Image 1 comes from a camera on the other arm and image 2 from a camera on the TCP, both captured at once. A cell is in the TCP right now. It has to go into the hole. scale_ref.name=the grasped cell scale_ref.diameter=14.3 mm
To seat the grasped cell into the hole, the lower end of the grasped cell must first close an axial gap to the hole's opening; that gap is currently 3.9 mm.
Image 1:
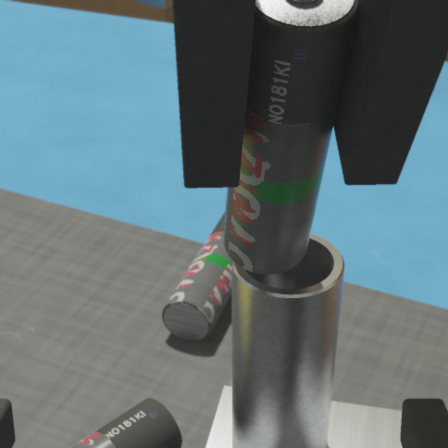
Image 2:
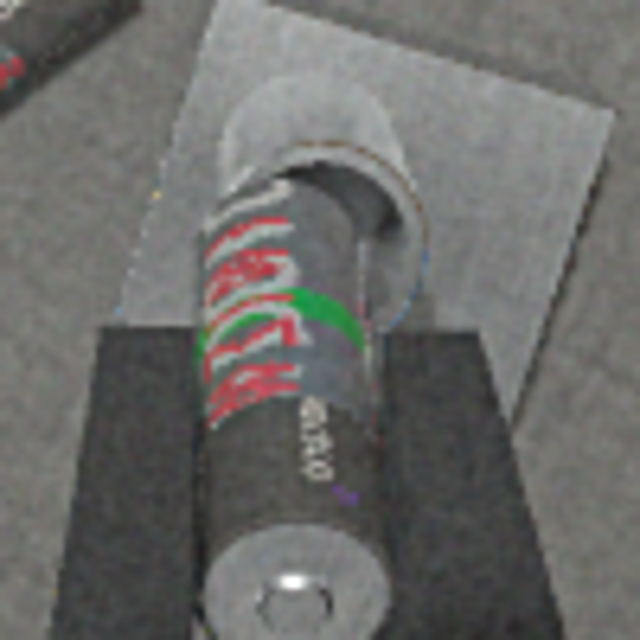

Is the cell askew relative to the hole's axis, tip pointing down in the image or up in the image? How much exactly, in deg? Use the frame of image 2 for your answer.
17.7° up
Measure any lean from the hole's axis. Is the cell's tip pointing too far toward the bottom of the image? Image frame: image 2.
No
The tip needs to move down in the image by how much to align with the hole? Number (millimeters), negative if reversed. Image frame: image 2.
0.6
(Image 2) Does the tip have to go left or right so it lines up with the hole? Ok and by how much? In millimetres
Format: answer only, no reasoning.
4.0 mm right
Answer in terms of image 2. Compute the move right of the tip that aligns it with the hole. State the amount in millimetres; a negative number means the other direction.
4.0
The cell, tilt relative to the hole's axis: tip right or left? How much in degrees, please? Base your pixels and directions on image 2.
1.4° left
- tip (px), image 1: (265, 241)
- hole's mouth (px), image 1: (288, 260)
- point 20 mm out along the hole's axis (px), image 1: (293, 158)
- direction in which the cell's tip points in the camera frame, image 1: [-0.08, 0.57, 0.82]
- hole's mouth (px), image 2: (320, 247)
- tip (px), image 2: (276, 249)
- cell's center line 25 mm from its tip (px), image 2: (284, 404)
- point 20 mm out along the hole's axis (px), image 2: (326, 297)
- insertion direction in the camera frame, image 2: [0.05, 0.00, 1.00]
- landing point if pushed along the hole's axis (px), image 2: (275, 240)
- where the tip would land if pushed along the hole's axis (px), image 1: (264, 259)
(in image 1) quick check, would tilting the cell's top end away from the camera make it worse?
no
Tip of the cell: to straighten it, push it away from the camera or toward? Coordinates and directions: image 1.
Toward
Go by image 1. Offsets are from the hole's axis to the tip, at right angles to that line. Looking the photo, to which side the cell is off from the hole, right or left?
Left
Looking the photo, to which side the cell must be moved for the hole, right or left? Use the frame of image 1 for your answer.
Right
